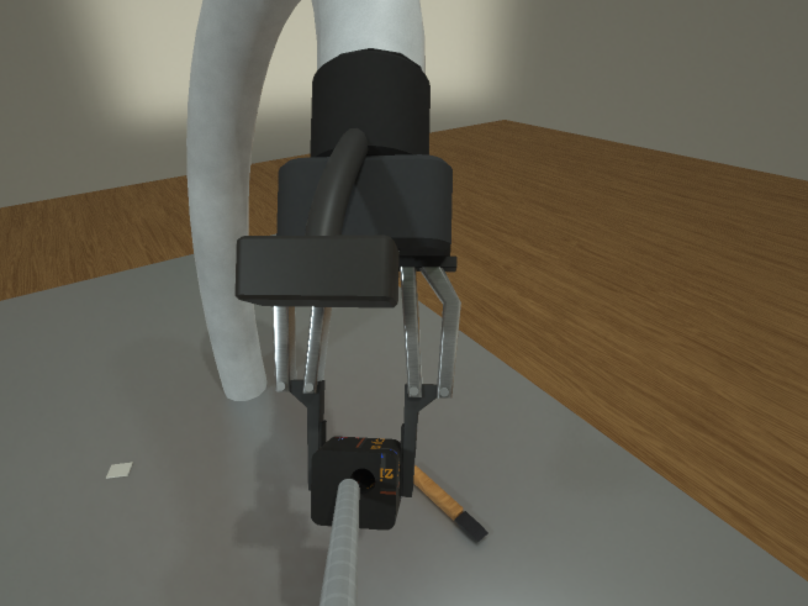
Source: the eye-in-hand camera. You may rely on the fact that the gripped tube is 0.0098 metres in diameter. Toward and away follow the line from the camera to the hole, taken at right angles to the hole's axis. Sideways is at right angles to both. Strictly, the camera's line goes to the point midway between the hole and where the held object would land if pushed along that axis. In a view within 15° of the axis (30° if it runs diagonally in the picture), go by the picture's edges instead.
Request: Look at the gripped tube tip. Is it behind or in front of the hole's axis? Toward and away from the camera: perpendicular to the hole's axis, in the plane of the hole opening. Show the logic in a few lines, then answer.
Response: Tip at (348, 489), hole at (362, 481)
Gap along the axis ≈ 9.8 mm
Pushed straight in, it lands at (352, 482)
Its miss has a component of 6.5 px away from the viewer
Scale that way ≈ 2.05 px/mm
Offset = 6.5 / 2.05 = 3.2 mm
Final answer: behind
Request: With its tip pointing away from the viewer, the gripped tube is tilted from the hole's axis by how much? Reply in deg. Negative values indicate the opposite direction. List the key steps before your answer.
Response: Tip at (348, 489)
50 mm back along its center line: (344, 535)
If it were straight, that would be at (320, 535)
The difference has a component of 11.8 px toward the viewer
At about 2.76 px/mm, that's 11.8 / 2.76 = 4.3 mm
Its back end leans asin(4.3 / 50) = 5° that way, so its tip points away from the viewer
Final answer: 5
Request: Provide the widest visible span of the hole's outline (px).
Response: 26
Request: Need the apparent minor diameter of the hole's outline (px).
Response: 25
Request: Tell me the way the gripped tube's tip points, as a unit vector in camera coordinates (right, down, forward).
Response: [-0.04, -0.02, 1.00]
